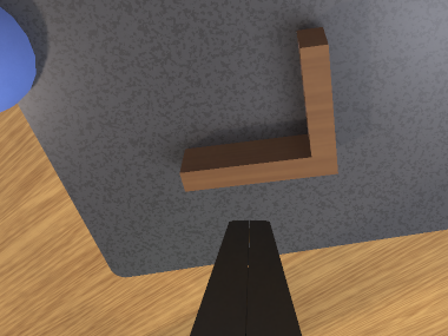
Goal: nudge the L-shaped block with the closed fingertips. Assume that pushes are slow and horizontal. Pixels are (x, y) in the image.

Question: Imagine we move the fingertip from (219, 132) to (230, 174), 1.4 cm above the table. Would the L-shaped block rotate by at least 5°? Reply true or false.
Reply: true
